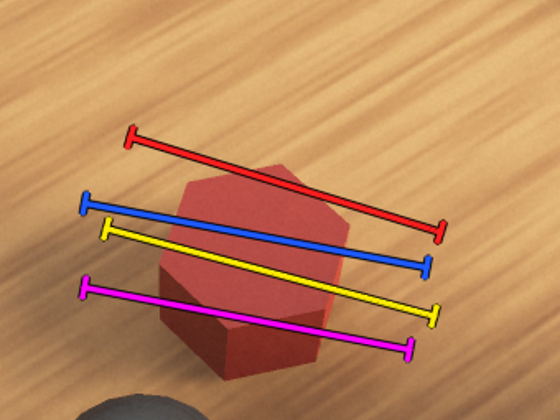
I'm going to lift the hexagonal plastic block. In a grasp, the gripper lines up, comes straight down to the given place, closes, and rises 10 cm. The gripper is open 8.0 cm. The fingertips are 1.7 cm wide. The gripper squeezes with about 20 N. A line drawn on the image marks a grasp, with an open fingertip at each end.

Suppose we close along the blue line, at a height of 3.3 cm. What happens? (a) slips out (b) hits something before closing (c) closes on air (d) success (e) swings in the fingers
c
